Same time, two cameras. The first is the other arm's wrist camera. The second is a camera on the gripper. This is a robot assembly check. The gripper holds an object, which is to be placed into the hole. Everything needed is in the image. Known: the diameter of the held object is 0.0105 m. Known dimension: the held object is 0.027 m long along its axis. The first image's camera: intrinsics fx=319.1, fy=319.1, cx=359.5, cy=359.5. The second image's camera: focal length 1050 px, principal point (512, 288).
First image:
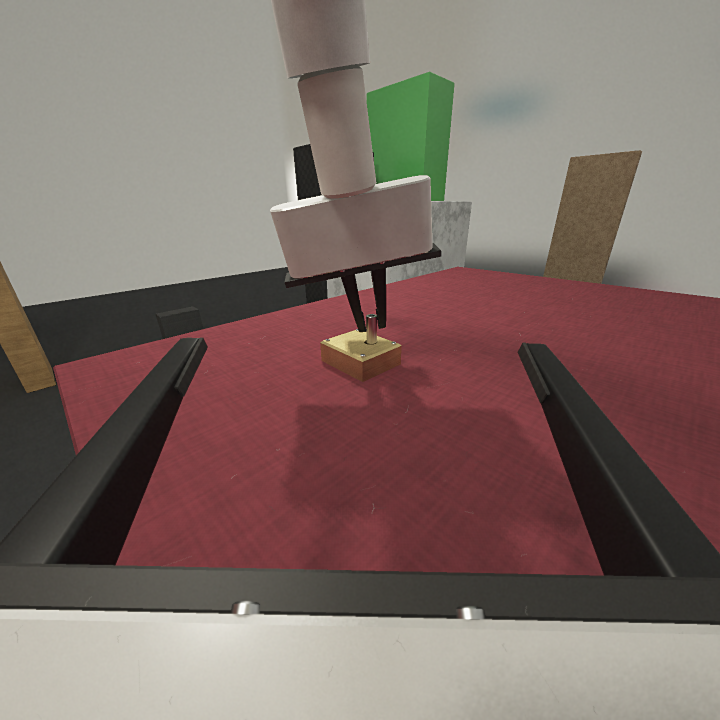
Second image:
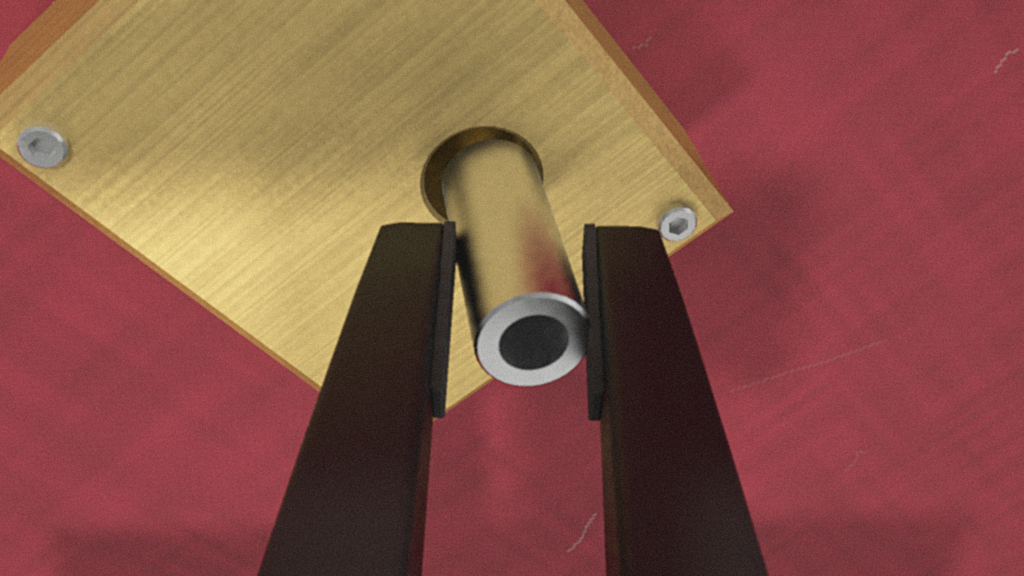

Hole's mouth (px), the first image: (370, 342)
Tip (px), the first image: (371, 341)
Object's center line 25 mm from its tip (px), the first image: (371, 317)
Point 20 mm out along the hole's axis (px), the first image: (370, 322)
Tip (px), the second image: (490, 182)
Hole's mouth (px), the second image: (482, 181)
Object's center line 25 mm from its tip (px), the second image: (529, 326)
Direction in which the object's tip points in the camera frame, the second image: [-0.15, -0.59, 0.79]
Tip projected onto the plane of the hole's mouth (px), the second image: (490, 181)
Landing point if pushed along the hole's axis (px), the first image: (371, 342)
